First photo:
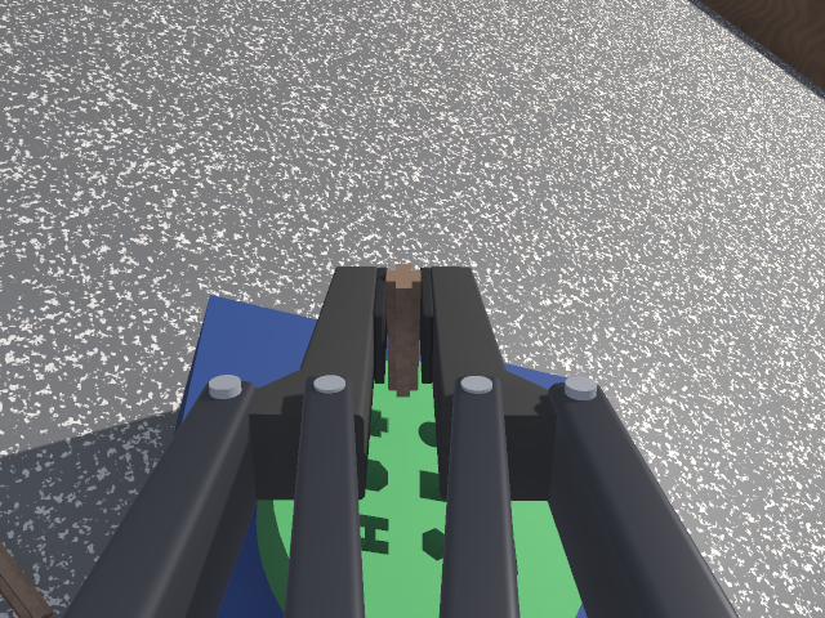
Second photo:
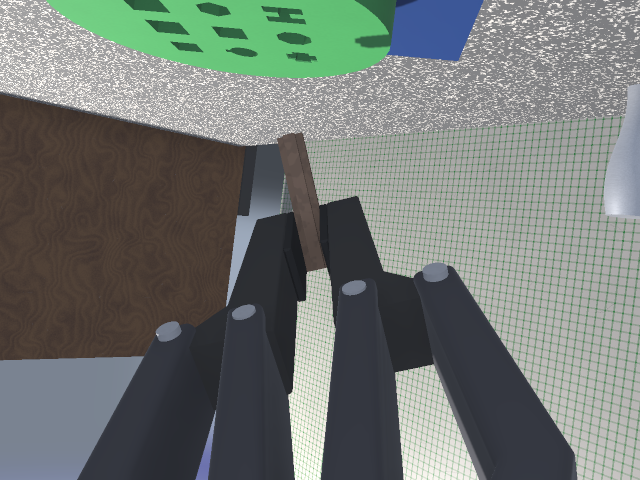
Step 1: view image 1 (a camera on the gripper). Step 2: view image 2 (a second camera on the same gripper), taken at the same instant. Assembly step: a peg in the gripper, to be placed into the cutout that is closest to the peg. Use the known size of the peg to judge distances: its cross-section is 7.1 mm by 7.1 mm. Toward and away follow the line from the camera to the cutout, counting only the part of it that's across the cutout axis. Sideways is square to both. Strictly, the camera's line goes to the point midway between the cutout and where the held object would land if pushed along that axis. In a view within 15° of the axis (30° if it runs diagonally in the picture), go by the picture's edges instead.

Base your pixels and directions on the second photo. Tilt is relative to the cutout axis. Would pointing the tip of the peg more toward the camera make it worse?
No
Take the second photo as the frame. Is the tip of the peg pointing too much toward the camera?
No
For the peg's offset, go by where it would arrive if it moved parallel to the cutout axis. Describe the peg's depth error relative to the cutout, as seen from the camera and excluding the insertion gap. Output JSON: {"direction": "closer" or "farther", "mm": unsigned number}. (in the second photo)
{"direction": "closer", "mm": 4.1}
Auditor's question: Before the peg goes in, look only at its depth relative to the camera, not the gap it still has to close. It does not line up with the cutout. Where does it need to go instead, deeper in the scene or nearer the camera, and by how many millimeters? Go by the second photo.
Deeper in the scene, 4.1 mm
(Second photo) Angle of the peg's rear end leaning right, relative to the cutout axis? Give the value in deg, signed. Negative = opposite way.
20
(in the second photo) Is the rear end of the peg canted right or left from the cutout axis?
Right
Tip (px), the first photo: (403, 385)
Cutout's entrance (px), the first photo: (372, 422)
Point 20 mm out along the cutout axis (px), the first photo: (398, 379)
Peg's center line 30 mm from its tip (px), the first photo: (403, 300)
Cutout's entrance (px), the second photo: (302, 57)
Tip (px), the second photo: (290, 136)
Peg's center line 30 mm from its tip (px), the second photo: (314, 242)
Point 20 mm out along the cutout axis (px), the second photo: (293, 127)
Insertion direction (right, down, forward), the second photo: [0.12, -0.99, -0.01]
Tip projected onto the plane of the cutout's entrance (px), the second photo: (300, 52)
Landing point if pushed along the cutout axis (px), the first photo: (372, 435)
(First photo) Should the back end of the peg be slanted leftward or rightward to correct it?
It should be slanted rightward.
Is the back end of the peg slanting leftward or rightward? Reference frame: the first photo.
It slants leftward.
